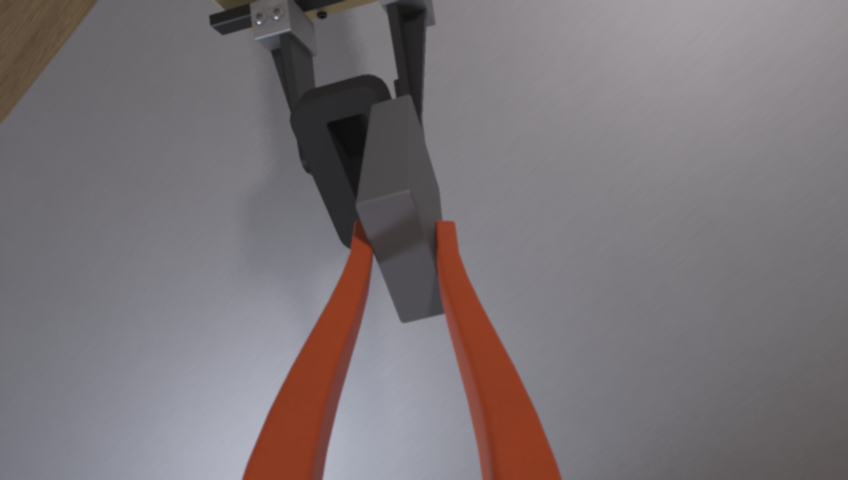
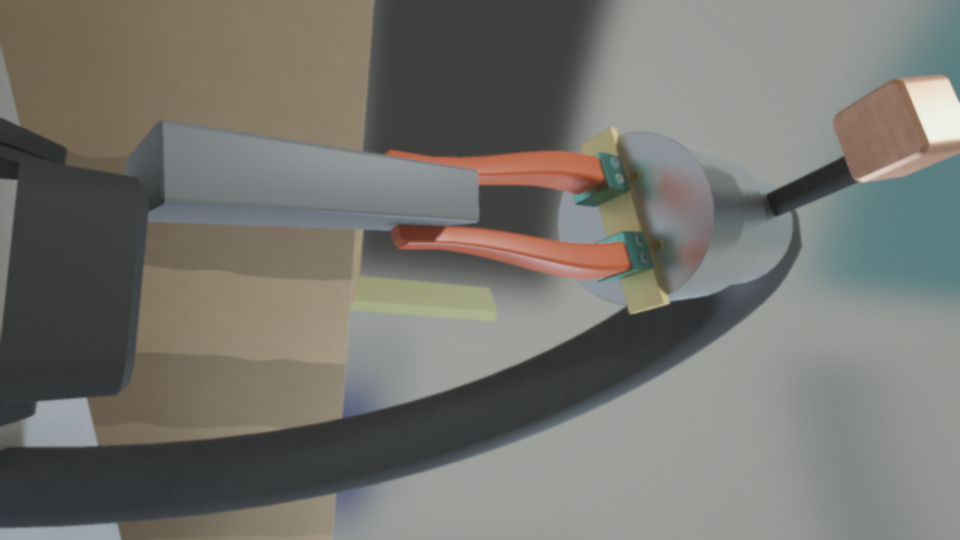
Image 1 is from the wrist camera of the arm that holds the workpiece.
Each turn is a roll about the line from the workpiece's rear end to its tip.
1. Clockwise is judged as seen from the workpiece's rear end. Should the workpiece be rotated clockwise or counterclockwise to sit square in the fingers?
clockwise
